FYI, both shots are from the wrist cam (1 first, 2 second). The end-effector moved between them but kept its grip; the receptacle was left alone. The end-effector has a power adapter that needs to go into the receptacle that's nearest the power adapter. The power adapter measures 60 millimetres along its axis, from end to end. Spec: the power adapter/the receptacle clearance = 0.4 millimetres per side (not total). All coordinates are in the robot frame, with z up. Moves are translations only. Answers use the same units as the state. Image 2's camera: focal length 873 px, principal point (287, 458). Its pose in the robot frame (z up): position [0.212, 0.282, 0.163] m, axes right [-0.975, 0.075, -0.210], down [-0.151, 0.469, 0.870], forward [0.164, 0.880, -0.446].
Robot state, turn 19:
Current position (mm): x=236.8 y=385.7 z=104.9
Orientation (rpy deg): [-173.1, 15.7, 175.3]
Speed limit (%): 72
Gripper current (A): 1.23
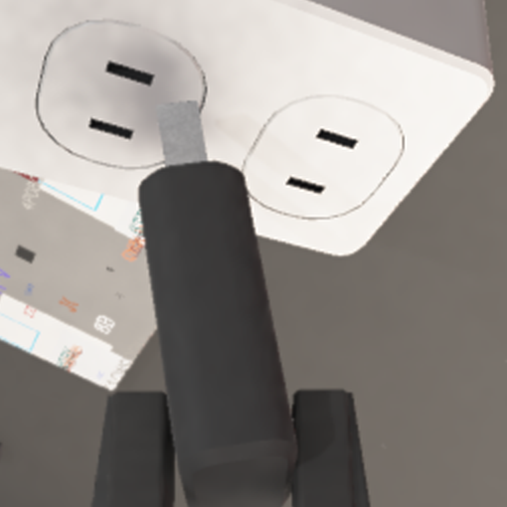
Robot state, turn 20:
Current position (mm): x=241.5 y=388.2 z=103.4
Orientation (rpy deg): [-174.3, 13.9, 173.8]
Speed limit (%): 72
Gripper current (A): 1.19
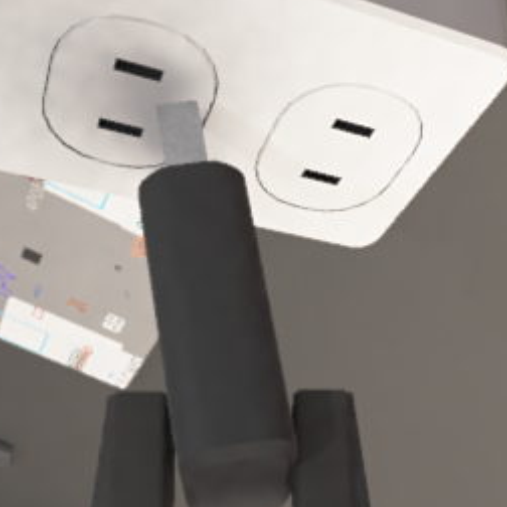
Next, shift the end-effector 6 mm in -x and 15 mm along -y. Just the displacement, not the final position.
x=-6.0 y=-15.0 z=0.0
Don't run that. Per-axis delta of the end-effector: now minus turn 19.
x=4.7 y=2.5 z=-1.5
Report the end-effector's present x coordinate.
241.5
